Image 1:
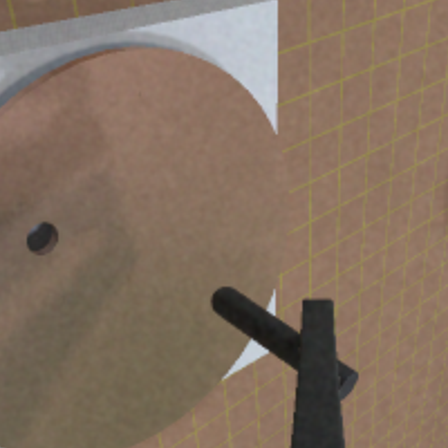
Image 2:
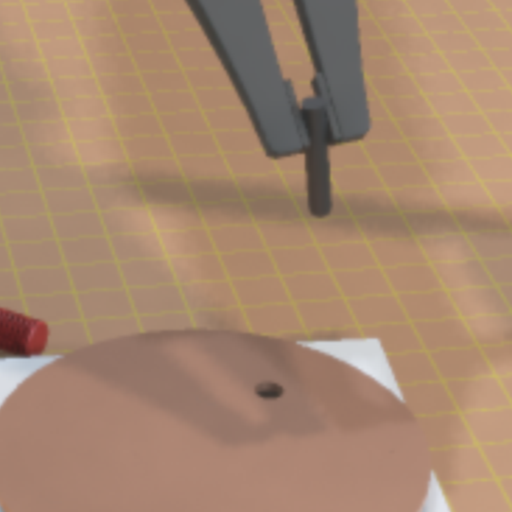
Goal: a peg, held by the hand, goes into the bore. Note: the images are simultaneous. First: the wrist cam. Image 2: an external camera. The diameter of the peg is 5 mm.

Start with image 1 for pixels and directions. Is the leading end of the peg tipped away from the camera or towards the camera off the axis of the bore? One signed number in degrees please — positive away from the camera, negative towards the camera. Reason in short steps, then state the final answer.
Leading end at (215, 294)
20 mm back along its center line: (310, 360)
If it were straight, that would be at (306, 348)
The difference has a component of 11.7 px away from the camera
At about 3.61 px/mm, that's 11.7 / 3.61 = 3.2 mm
Its rear end leans asin(3.2 / 20) = 9° that way, so its leading end points towards the camera
So: -9

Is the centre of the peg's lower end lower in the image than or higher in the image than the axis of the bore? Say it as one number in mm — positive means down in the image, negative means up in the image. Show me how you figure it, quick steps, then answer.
Leading end at (215, 294), bore at (42, 238)
Gap along the axis ≈ 46.0 mm
Pushed straight in, it lands at (55, 198)
Its miss has a component of 41.2 px up in the image
Scale that way ≈ 5.22 px/mm
Offset = 41.2 / 5.22 = 7.9 mm
So: -7.9

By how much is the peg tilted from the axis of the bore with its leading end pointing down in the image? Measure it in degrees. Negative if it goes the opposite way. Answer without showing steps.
-3
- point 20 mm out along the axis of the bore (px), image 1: (103, 279)
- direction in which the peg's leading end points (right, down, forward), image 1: [-0.76, -0.54, 0.36]
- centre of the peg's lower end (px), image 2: (320, 215)
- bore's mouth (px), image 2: (268, 390)
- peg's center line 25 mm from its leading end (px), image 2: (313, 112)
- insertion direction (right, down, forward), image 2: [-0.01, 0.78, 0.62]
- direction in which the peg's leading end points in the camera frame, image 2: [0.14, 0.72, 0.68]
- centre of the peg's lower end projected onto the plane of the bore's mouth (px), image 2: (304, 399)
